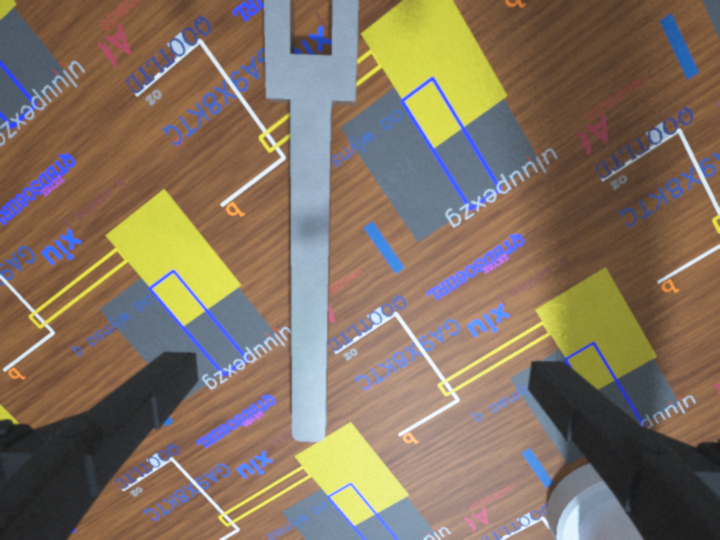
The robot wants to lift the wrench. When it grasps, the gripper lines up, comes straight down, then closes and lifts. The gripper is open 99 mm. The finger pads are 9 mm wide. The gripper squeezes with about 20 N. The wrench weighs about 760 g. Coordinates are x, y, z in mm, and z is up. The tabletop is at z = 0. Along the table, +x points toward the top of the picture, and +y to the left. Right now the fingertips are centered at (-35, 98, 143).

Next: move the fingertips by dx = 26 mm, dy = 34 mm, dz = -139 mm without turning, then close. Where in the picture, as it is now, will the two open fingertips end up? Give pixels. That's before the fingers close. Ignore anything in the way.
(233, 224) and (389, 227)

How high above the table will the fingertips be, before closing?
5 mm

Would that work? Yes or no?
Yes

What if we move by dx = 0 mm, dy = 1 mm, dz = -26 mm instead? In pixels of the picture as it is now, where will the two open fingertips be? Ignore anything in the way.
(223, 332) and (496, 339)

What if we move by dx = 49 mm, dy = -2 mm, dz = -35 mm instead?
(231, 193) and (509, 198)

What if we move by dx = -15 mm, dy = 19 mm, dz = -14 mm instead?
(164, 385) and (451, 392)

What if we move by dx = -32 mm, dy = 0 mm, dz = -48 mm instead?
(250, 381) and (477, 386)

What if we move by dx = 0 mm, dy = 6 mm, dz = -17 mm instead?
(201, 343) and (491, 350)

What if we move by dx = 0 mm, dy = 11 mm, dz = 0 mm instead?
(162, 366) and (493, 374)

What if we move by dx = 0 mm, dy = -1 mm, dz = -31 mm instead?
(234, 327) and (497, 333)

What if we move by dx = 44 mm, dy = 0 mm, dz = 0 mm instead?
(181, 220) and (545, 228)
